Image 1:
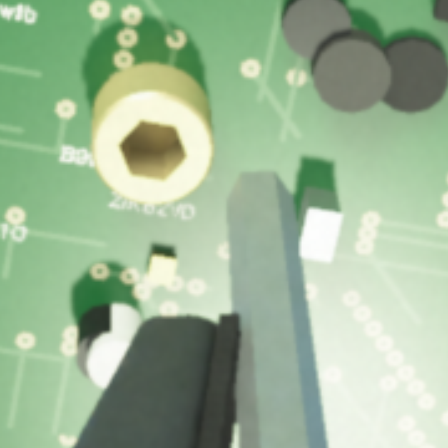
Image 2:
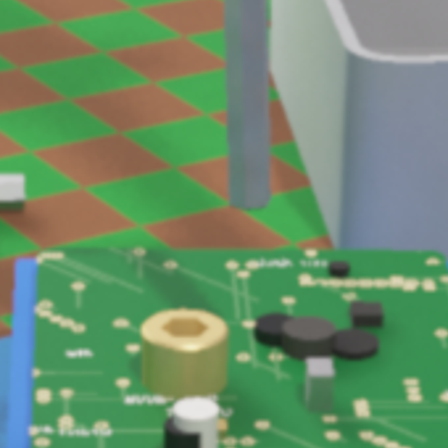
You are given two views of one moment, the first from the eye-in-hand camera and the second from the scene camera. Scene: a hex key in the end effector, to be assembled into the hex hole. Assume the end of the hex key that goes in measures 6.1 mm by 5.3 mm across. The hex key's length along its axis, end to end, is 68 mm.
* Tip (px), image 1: (259, 197)
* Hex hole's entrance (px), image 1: (153, 150)
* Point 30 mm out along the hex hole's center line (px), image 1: (154, 285)
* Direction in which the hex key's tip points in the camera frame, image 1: [-0.13, -0.38, 0.92]
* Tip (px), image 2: (250, 204)
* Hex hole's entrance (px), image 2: (185, 327)
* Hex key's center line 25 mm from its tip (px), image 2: (246, 27)
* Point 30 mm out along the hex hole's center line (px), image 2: (187, 127)
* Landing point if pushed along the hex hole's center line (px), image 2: (247, 314)
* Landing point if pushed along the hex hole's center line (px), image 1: (251, 127)

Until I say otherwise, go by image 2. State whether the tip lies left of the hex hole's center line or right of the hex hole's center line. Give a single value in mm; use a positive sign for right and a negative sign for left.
8.7

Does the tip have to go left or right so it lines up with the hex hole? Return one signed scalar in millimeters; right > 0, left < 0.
-8.7

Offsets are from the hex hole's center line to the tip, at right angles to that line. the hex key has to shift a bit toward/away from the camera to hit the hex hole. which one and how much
toward, 4.7 mm

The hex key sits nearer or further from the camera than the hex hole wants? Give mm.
Further, 4.7 mm.

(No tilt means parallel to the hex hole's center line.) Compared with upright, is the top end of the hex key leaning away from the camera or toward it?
away

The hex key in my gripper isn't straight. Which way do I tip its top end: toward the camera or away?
Toward the camera.

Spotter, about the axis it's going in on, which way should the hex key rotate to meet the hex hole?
Clockwise

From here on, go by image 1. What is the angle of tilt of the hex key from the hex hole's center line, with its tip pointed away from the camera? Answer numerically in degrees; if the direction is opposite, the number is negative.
5.7
